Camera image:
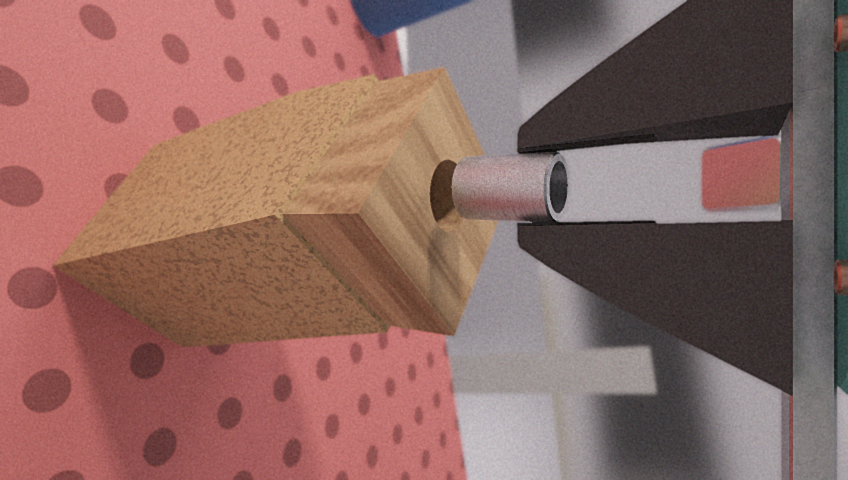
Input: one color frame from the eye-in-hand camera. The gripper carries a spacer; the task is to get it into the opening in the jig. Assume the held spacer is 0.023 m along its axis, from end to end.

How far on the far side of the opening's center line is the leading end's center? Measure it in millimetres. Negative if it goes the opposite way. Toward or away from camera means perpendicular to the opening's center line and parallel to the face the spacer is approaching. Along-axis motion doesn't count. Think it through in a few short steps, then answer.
Leading end at [468, 188], opening at [449, 195]
Gap along the axis ≈ 8.0 mm
Pushed straight in, it lands at [441, 189]
Its miss has a component of 8.0 px to the near side
Scale that way ≈ 2.0 px/mm
Offset = 8.0 / 2.0 = 4.0 mm
Final answer: -4.0
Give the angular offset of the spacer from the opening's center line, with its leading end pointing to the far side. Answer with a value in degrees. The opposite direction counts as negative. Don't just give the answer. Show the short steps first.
If it were straight, the spacer would be seen about 61° from end-on
It's seen about 60° from end-on
Its back end leans 61 - 60 = 1° to the near side, so its leading end points to the far side
Final answer: +1
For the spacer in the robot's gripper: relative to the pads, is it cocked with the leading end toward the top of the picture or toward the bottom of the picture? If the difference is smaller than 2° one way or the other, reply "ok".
Up
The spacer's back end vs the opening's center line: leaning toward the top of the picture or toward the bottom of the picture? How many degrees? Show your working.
Leading end at [468, 188]
20 mm back along its center line: [545, 187]
If it were straight, that would be at [546, 184]
The difference has a component of 2.7 px toward the bottom of the picture
At about 4.46 px/mm, that's 2.7 / 4.46 = 0.6 mm
Its back end leans asin(0.6 / 20) = 2° that way, so its leading end points toward the top of the picture
Final answer: Down, 2°
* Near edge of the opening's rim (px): [429, 196]
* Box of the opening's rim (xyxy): [429, 159, 467, 231]
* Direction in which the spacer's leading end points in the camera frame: [-0.81, -0.06, 0.58]
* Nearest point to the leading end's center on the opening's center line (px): [476, 195]
